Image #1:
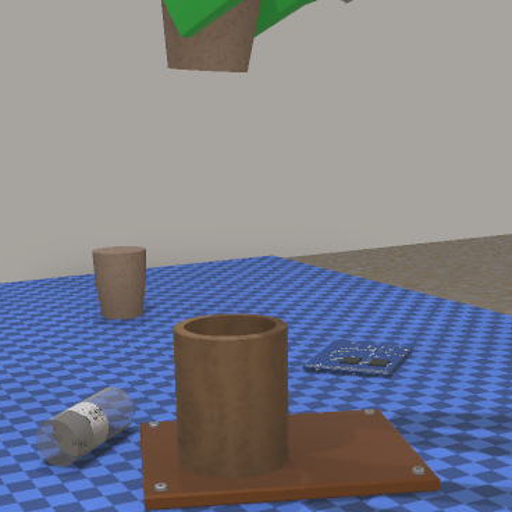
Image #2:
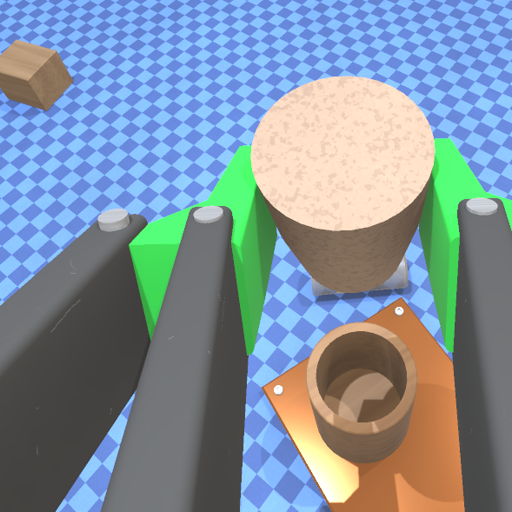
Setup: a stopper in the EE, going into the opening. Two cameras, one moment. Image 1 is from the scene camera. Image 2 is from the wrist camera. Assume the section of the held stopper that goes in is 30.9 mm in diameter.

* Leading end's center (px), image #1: x=207, y=70
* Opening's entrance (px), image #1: x=230, y=325
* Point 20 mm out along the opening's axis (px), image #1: x=228, y=266
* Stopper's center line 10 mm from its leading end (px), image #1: x=209, y=37
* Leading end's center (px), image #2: x=351, y=241
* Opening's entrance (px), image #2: x=361, y=374
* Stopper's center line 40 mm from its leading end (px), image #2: x=341, y=149
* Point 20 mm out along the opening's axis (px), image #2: x=360, y=354
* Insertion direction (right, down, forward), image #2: [0.07, 0.59, 0.80]
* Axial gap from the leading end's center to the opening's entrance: 82.9 mm
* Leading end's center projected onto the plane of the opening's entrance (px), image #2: x=356, y=360
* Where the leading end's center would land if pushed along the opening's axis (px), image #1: x=215, y=325
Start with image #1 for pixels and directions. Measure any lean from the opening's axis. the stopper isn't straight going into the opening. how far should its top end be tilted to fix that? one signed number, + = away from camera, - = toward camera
+4°
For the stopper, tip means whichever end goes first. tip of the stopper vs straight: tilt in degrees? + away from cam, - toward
+4°
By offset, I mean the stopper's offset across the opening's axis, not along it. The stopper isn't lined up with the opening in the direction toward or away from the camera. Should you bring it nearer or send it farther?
Nearer
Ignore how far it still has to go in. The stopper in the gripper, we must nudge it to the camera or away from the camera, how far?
To the camera, 0.9 mm.
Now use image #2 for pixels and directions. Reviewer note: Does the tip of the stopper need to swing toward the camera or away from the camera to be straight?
The tip needs to swing 6° toward the camera.
